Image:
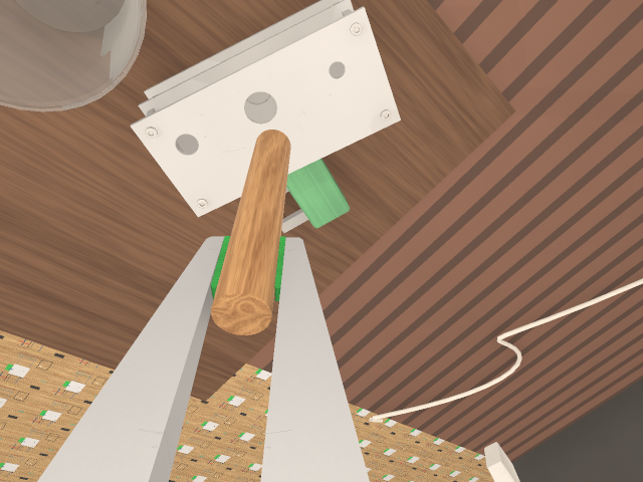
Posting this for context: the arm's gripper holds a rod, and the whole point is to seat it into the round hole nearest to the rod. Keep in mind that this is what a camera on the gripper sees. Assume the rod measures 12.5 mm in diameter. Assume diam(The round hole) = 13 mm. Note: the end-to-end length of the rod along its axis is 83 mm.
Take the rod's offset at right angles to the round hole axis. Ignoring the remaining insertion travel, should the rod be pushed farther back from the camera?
No.
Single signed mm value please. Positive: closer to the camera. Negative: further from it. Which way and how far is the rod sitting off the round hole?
-5
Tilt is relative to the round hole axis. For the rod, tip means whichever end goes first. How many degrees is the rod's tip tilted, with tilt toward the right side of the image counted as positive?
10.2°
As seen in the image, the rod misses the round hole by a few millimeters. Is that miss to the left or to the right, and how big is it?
To the right, 1 mm
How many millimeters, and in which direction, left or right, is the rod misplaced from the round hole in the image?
1 mm, right
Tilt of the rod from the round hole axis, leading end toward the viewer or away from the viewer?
Away
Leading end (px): [273, 146]
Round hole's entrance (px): [260, 108]
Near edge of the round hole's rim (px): [256, 92]
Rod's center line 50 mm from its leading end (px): [258, 224]
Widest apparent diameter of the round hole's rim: 33 px
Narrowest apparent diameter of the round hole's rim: 32 px
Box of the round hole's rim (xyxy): [244, 91, 277, 123]
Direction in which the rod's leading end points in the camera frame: [-0.01, -0.59, 0.81]
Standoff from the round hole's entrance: 26 mm
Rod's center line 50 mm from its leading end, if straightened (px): [292, 222]
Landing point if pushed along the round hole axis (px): [266, 119]
